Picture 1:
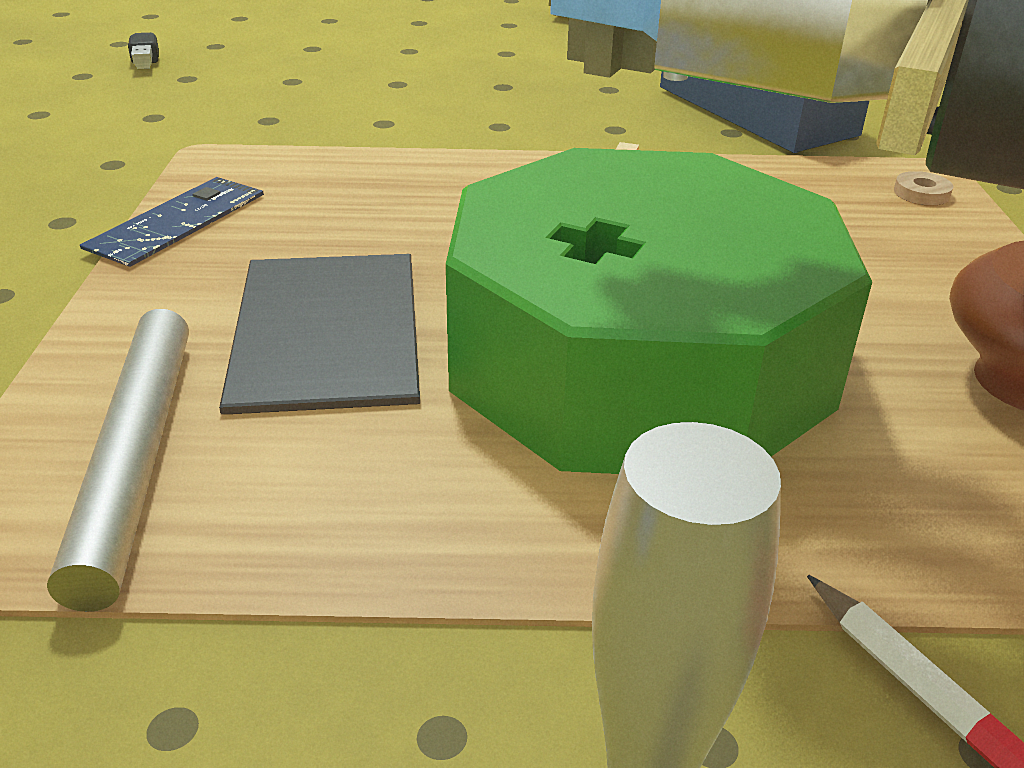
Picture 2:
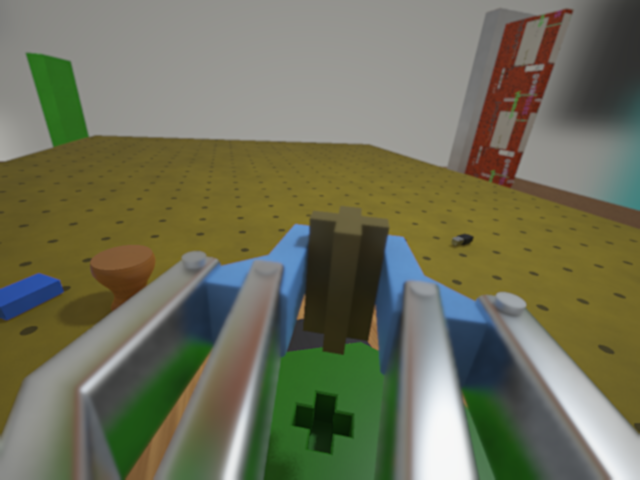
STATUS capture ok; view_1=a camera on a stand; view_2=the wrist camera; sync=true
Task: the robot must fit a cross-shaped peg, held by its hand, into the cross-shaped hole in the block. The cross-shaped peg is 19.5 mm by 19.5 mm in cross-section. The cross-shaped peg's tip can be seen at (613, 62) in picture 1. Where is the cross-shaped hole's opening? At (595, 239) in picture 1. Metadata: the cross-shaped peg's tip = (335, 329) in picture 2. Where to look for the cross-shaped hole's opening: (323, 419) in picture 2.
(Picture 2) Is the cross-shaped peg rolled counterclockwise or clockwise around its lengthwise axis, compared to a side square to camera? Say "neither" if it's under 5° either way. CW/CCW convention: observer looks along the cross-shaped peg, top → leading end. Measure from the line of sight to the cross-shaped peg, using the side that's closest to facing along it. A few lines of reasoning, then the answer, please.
Across its leading end, its midline runs from (304, 324) to (368, 334)
Square to the camera, that would run from (304, 324) to (368, 334)
So it's rolled about 0°
Answer: neither
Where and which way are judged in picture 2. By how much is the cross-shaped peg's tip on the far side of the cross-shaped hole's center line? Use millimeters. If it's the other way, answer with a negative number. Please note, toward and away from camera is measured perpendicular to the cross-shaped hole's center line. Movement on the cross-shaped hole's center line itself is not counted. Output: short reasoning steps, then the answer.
Picture 2: leading end at (335, 329), cross-shaped hole at (323, 419)
Picture 1: leading end at (613, 62), cross-shaped hole at (595, 239)
Let g be the gap along the axis, d the offset away from picture 2's camera, and s the offset to the right in picture 2
s ≈ 0.7 mm
In picture 2 it looks 23.9 mm out along the axis: 0.56 g + 0.83 d = 23.9
In picture 1 it looks 38.8 mm out along the axis: 0.89 g + 0.15 d + 0.43 s = 38.8
Solving: g = 43.3 mm, d = -0.4 mm
Answer: -0.4
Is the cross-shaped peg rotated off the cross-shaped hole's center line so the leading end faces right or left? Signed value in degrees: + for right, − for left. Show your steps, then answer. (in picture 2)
Leading end at (335, 329)
30 mm back along its center line: (346, 240)
If it were straight, that would be at (346, 240)
The difference has a component of 0.0 px right
At about 3.84 px/mm, that's 0.0 / 3.84 = 0.0 mm
Its top leans asin(0.0 / 30) = 0° that way
Answer: 0
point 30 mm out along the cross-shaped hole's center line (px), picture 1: (604, 122)
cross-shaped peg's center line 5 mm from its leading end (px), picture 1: (614, 39)
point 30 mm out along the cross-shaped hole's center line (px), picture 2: (330, 359)
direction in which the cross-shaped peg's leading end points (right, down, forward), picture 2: [-0.06, 0.91, 0.42]
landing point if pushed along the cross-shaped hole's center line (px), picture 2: (324, 421)
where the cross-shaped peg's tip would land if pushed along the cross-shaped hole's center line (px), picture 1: (599, 239)
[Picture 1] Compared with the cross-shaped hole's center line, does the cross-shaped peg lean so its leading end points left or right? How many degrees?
0°
